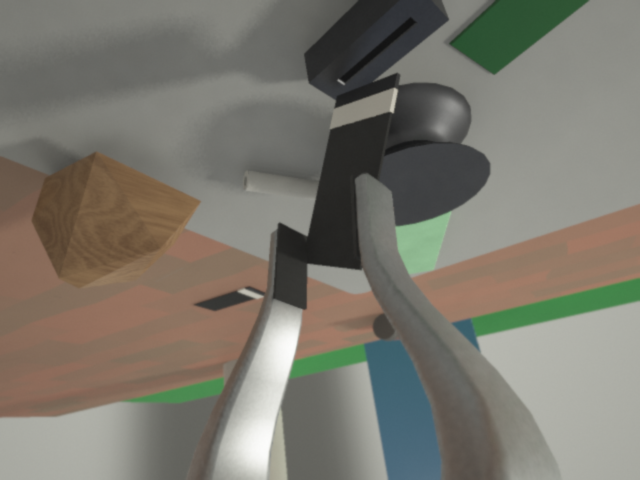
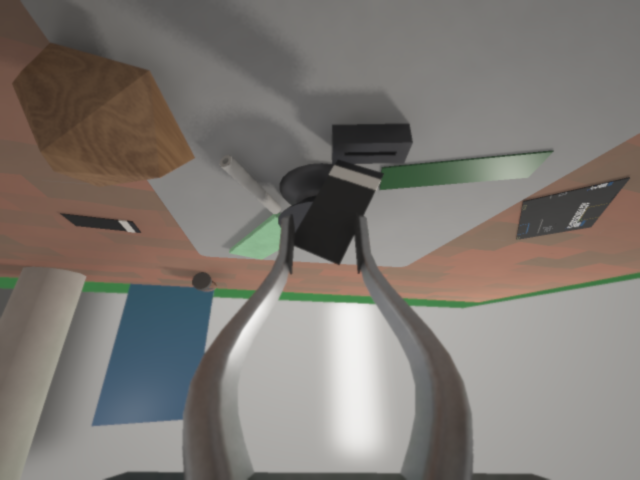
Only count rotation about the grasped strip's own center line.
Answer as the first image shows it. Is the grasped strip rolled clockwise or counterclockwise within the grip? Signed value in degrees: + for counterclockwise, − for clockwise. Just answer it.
5
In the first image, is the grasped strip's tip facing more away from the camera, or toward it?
Away
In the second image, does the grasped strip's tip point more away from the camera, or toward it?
Away
